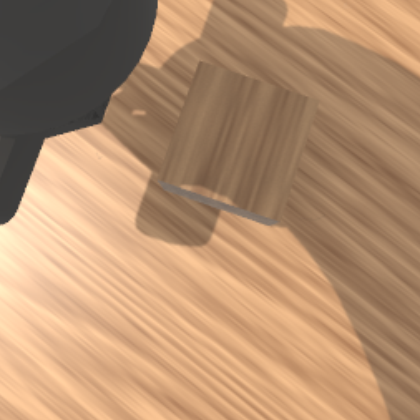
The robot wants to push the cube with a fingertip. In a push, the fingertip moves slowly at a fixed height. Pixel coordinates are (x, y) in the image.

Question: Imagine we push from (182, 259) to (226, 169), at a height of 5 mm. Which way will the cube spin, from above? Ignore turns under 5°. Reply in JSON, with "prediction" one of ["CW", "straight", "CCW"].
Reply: {"prediction": "straight"}
